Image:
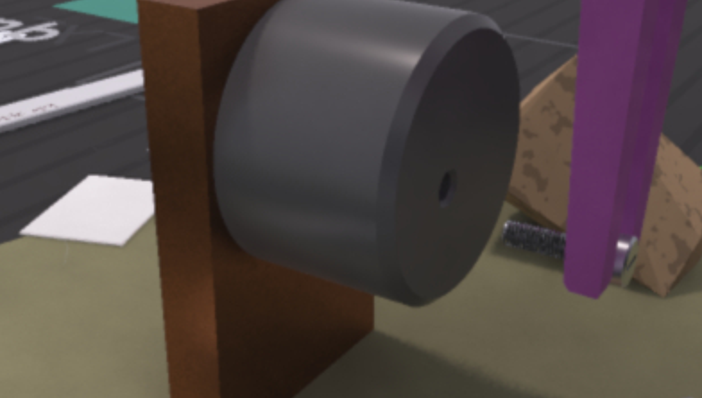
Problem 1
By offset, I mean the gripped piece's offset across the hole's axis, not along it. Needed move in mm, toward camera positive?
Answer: -1.5 mm
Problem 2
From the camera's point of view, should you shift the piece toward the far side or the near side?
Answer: The far side
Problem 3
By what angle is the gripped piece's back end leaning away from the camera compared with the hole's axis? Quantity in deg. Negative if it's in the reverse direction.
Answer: 3
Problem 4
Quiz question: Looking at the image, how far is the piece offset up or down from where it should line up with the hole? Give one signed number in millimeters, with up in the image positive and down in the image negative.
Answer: -4.4 mm
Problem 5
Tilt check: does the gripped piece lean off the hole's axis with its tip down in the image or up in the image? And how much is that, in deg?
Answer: 1 deg down
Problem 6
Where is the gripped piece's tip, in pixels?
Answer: (506, 232)
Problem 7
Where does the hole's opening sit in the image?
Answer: (448, 187)
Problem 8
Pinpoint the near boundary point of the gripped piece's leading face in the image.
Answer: (502, 231)
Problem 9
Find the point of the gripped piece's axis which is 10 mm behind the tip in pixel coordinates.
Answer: (569, 247)
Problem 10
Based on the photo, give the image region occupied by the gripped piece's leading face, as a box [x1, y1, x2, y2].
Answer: [501, 219, 511, 245]
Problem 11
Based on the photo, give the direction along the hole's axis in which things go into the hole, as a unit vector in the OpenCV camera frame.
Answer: [-0.87, -0.24, 0.44]
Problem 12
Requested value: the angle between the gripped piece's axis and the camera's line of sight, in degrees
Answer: 72
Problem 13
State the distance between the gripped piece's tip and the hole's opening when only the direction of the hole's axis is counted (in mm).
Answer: 11.9
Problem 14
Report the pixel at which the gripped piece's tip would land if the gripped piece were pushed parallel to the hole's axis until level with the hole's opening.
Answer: (437, 213)
